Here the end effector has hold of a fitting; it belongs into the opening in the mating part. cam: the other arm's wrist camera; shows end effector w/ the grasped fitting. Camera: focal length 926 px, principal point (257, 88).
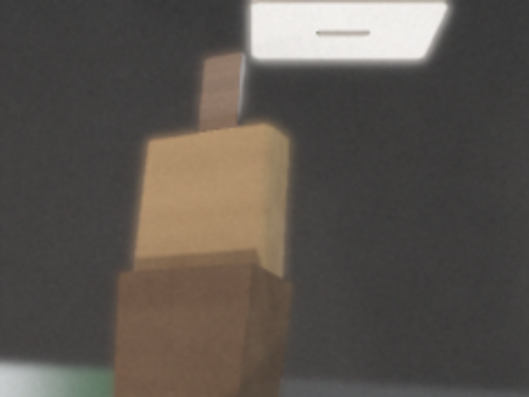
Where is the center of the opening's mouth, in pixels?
(343, 33)

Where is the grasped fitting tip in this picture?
(225, 56)

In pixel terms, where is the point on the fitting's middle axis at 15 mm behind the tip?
(208, 249)

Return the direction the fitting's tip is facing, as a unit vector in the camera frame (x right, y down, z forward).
[0.06, -0.91, 0.42]

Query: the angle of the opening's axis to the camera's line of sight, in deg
67.7 deg

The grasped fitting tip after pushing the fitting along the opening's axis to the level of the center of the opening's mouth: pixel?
(225, 40)

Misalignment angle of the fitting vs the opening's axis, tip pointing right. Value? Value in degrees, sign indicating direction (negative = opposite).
3.4

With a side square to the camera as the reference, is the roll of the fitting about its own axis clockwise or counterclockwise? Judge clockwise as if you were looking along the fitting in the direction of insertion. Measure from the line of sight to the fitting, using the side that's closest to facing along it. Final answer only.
counterclockwise

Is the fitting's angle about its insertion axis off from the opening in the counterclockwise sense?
Yes.

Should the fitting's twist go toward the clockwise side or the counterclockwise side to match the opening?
clockwise

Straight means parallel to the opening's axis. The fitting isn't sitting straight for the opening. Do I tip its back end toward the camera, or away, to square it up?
Away

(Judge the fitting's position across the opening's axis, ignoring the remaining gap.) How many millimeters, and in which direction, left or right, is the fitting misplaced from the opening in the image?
8.9 mm, left

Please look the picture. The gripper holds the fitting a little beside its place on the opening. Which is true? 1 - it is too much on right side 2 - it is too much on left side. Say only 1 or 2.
2

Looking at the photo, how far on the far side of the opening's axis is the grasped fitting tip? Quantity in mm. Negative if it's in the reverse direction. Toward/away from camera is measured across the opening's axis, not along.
1.1

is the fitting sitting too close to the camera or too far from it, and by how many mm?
too far from the camera, 1.1 mm
